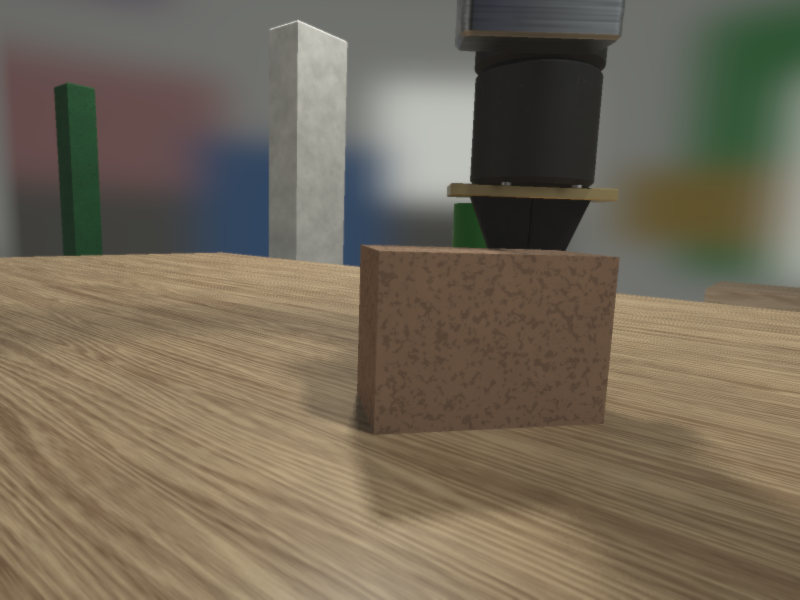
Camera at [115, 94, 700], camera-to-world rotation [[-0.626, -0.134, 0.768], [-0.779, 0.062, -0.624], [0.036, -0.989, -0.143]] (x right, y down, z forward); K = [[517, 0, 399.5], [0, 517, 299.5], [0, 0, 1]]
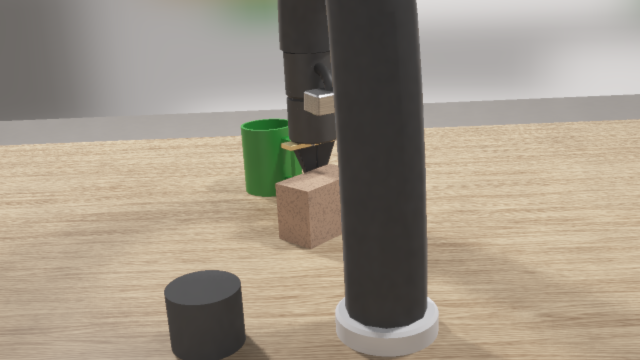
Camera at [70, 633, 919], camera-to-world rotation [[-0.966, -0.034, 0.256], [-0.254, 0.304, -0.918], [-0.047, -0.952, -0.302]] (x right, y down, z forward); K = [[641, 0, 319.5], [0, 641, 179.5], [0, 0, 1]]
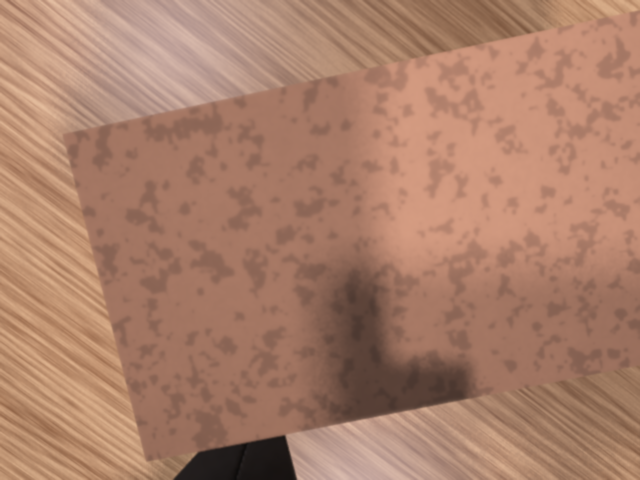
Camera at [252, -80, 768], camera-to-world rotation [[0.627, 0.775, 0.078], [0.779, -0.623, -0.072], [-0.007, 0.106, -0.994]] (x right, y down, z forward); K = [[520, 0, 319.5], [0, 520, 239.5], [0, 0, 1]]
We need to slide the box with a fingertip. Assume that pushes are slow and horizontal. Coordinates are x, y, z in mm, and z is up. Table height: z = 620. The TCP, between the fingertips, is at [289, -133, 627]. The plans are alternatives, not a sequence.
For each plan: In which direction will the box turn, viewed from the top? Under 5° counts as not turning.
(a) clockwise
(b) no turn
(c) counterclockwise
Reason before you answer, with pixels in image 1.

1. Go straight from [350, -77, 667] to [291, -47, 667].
Center of mass: [476, 330]
Path: [373, 281] to [397, 299]
Looking along the push, its line passes 34 mm right of the center of mass.
Pushing on the right turns it counterclockwise.
Answer: c

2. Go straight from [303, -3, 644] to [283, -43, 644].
Center of mass: [476, 330]
Path: [292, 357] to [398, 355]
The line of the push goes through the center of mass.
That leaves almost no lever to turn it.
Answer: b

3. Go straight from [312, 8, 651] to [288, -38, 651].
Center of mass: [476, 330]
Path: [259, 340] to [383, 339]
Looking along the push, its line passes 3 mm left of the center of mass.
That leaves almost no lever to turn it.
Answer: b

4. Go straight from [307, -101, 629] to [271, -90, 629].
Center of mass: [476, 330]
Path: [453, 360] to [491, 380]
Looking along the push, its line passes 15 mm left of the center of mass.
Pushing on the left turns it clockwise.
Answer: a

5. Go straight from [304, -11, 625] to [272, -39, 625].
Center of mass: [476, 330]
Path: [307, 396] to [406, 405]
Looking along the push, its line passes 22 mm right of the center of mass.
Pushing on the right turns it counterclockwise.
Answer: c

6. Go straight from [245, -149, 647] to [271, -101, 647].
Center of mass: [476, 330]
Path: [611, 340] to [510, 340]
Looking along the push, its line passes 16 mm right of the center of mass.
Pushing on the right turns it counterclockwise.
Answer: c
